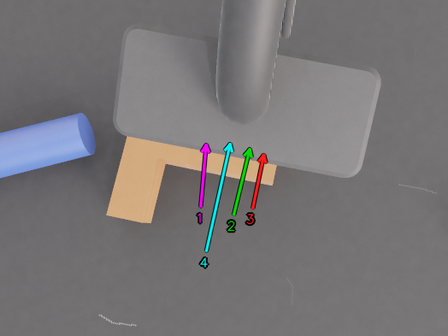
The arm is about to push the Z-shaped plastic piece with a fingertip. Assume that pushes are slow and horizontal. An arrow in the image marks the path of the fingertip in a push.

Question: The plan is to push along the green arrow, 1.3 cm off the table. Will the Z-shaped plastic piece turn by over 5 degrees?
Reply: Yes
